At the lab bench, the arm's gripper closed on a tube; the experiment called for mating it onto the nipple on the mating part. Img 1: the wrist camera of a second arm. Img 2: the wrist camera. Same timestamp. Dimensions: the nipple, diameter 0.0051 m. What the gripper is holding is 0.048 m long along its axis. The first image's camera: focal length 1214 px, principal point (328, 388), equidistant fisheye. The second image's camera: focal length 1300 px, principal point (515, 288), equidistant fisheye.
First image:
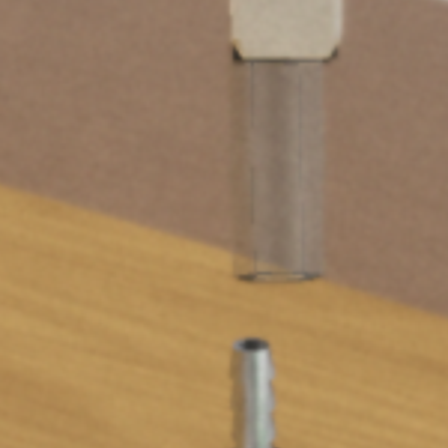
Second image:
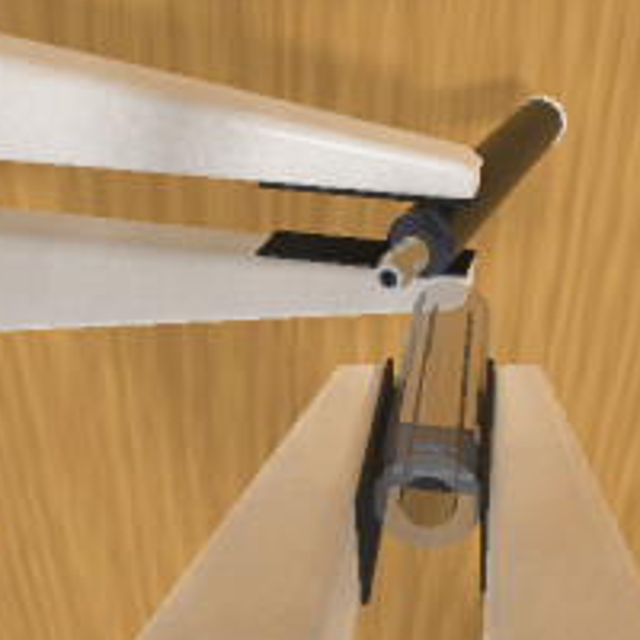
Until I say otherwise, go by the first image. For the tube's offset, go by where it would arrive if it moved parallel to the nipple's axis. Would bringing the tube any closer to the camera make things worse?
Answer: No
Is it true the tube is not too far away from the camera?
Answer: No
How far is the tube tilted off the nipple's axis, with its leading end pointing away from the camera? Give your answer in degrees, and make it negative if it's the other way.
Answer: -13
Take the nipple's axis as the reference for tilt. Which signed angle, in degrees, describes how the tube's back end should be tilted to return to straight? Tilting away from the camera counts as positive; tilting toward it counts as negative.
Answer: -13°
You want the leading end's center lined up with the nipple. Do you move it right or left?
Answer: Left
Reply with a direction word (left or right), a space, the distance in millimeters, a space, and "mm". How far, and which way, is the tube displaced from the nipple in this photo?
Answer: right 3.2 mm
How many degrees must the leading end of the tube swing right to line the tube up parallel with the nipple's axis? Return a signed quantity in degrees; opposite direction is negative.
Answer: 0
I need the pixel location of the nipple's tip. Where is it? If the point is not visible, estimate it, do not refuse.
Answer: (250, 344)
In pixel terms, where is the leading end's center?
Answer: (278, 276)
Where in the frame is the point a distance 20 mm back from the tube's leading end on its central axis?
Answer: (276, 98)
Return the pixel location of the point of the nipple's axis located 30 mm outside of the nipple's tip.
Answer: (244, 64)
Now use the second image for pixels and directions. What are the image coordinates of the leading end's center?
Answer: (451, 318)
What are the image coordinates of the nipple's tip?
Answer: (388, 278)
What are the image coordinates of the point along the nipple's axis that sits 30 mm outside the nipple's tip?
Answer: (306, 364)
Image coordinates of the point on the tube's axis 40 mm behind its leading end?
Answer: (433, 462)
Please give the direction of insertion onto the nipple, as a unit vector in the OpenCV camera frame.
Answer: [0.22, -0.33, 0.92]
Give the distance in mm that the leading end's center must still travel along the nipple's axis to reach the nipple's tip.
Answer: 4.0 mm
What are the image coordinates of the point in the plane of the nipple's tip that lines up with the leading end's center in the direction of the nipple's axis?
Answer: (459, 308)
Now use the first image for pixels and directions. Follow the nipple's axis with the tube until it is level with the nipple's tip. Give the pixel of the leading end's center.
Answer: (279, 310)
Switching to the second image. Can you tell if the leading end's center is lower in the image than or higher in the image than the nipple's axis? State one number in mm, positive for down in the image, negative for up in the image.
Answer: 3.4
